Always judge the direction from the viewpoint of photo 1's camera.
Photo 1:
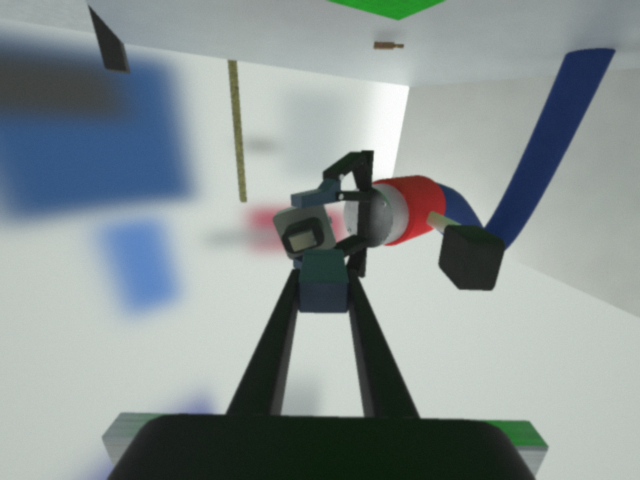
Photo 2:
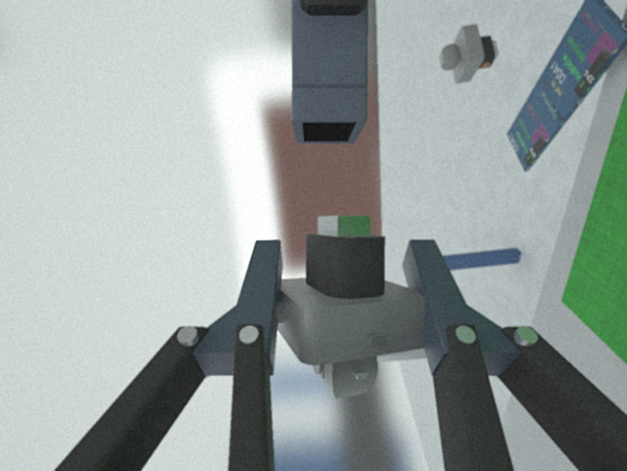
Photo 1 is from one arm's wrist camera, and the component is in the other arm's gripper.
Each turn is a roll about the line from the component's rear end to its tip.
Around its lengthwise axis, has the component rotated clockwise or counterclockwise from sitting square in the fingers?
Counterclockwise
